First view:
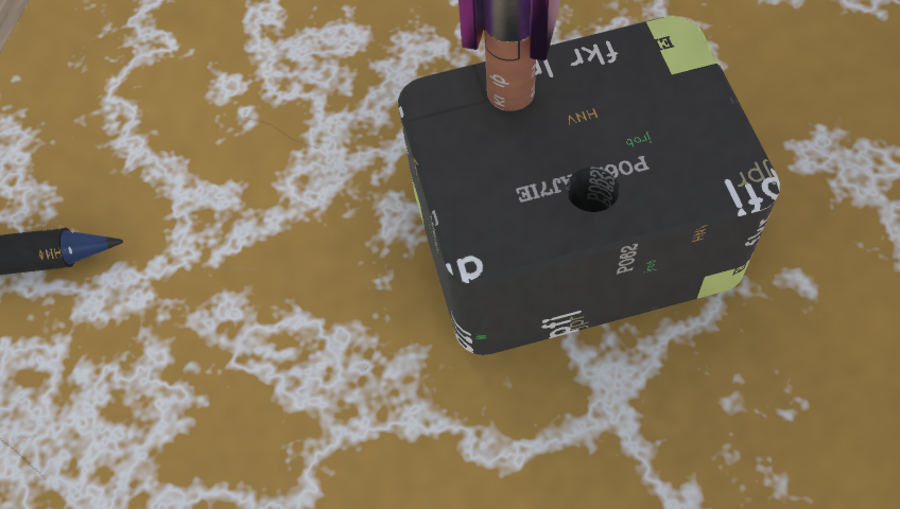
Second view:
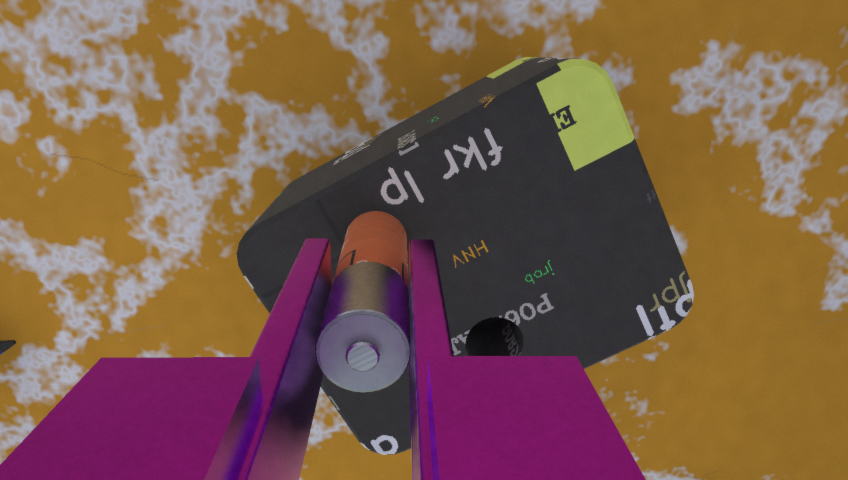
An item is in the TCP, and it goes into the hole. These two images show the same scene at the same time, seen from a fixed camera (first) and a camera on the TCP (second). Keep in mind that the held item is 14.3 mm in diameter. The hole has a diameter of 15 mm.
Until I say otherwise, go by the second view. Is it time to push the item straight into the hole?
No. Move the item 25.3 mm right and 32.2 mm away from the camera. Then guide it straight in.
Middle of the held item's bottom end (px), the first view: [510, 92]
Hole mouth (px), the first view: [592, 189]
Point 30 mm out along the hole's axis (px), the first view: [600, 125]
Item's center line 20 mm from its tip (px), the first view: [510, 48]
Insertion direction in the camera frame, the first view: [0.07, 0.48, 0.87]
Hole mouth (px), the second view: [494, 343]
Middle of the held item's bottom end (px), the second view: [376, 239]
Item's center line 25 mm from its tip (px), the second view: [371, 283]
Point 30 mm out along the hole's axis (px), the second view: [517, 417]
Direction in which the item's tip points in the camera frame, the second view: [-0.05, -0.34, 0.94]
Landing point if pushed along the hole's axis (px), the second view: [376, 238]
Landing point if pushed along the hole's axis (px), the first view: [510, 94]

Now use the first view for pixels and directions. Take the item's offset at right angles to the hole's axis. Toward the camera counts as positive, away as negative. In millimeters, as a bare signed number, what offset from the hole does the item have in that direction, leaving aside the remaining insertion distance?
-32.6

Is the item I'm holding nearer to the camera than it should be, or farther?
It's farther than it should be.
